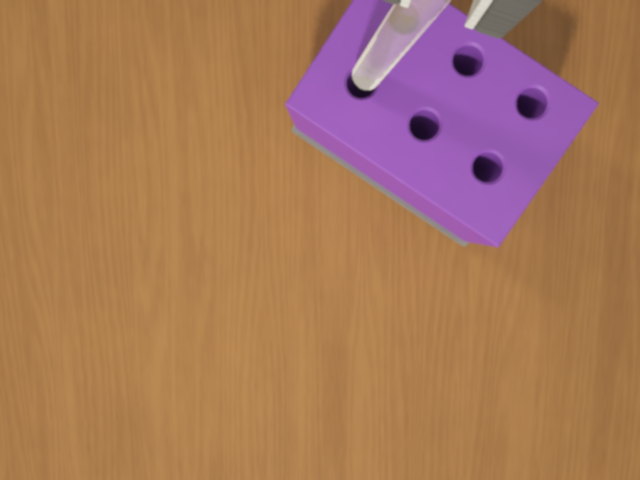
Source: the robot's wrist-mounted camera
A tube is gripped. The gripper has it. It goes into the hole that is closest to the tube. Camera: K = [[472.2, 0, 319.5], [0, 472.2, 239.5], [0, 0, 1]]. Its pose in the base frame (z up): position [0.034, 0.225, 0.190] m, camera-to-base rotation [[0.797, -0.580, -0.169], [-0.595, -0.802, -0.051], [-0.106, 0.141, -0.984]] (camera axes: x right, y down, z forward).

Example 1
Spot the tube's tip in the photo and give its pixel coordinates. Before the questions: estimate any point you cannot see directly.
(366, 76)

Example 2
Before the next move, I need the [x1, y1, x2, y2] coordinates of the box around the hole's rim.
[346, 67, 376, 97]

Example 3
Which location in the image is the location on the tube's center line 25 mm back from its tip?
(385, 49)

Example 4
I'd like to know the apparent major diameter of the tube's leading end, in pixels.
27

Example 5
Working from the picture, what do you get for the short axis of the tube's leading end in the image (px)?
25

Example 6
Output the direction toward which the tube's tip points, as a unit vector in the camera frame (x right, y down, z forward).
[-0.15, -0.02, 0.99]

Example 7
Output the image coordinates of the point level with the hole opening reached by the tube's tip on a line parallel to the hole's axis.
(365, 79)

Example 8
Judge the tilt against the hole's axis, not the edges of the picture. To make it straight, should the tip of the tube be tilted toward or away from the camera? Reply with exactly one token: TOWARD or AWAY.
AWAY

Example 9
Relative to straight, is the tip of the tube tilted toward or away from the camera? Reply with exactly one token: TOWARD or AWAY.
TOWARD

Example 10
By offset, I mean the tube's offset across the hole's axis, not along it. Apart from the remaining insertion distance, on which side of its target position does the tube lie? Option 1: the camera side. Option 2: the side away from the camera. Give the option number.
2

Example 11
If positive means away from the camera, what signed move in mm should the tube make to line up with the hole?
-1.1 mm

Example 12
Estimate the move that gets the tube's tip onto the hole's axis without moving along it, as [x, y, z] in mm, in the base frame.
[-1.6, 0.1, 0.2]

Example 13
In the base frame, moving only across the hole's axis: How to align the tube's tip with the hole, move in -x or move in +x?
-x

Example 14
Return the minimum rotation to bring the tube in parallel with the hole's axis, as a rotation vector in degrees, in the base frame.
[-5, -10, 1]

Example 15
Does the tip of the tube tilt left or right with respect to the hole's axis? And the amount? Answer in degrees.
10° left

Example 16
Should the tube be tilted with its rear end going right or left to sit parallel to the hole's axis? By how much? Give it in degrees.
10° left

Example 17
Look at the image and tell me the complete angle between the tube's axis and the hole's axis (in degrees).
11
